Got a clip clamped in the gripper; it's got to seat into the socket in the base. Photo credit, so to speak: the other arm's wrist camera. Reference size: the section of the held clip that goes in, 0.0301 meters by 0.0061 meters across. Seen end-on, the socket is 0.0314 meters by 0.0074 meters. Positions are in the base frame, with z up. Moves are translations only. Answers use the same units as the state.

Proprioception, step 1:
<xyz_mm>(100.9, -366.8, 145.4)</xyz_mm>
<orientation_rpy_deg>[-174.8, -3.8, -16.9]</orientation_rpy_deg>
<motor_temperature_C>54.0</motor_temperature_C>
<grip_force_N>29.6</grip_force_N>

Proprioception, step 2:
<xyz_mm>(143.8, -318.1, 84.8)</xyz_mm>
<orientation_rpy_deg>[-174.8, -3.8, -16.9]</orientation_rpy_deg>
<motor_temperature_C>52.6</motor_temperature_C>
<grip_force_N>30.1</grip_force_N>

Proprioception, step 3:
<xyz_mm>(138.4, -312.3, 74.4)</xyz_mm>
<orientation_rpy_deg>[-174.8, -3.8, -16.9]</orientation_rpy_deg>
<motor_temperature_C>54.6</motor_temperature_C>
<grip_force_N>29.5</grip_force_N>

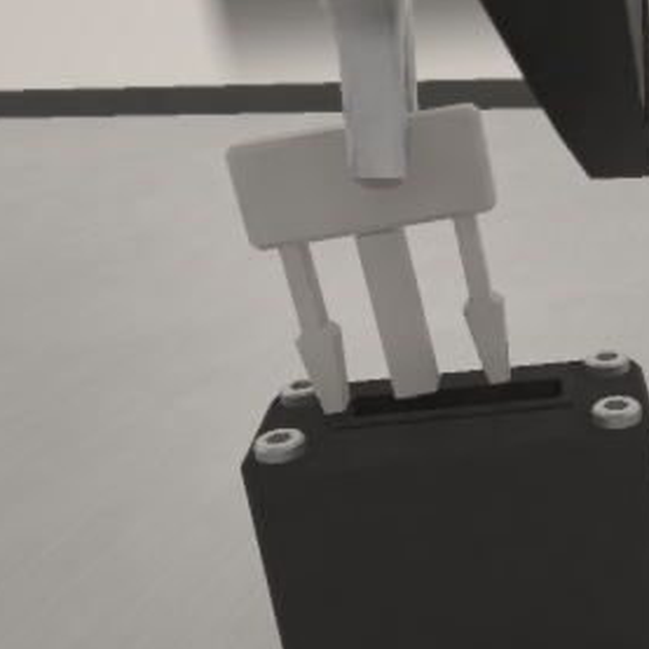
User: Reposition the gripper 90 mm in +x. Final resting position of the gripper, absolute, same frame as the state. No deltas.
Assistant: (228.4, -312.3, 74.4)
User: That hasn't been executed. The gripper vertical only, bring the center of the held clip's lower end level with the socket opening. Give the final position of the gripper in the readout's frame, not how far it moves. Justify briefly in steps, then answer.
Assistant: Now at (138.4, -312.3, 74.4)
Move by (0.0, 0.0, -1.6)
x: 138.4 + 0.0 = 138.4
y: -312.3 + 0.0 = -312.3
z: 74.4 - 1.6 = 72.8
Final answer: (138.4, -312.3, 72.8)
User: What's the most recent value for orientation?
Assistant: [-174.8, -3.8, -16.9]
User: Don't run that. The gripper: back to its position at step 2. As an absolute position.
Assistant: (143.8, -318.1, 84.8)
